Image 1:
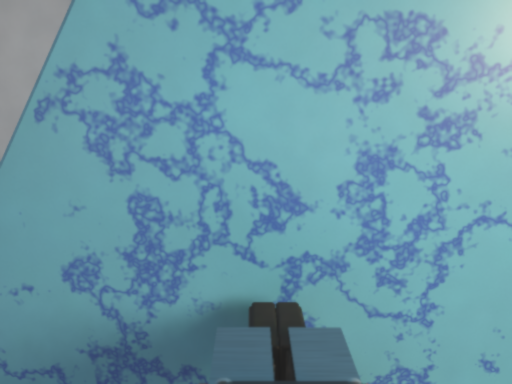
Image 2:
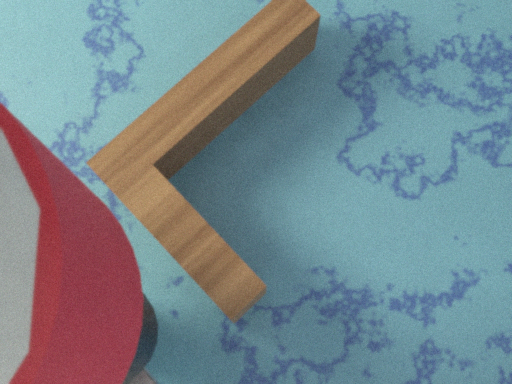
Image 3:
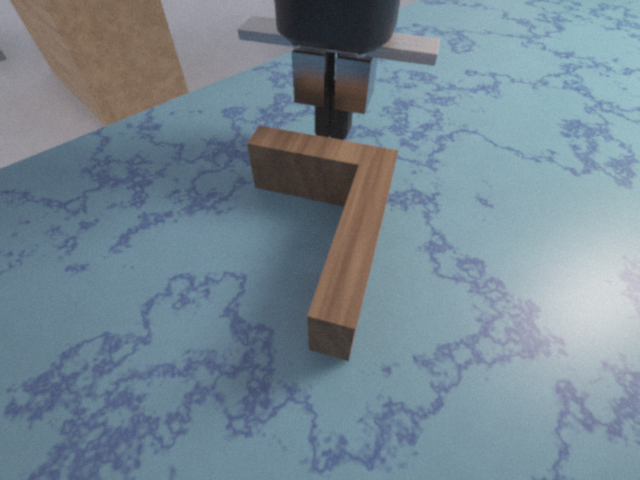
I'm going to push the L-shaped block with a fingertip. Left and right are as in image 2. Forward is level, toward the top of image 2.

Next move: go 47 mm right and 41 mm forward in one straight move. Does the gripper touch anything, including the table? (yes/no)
yes
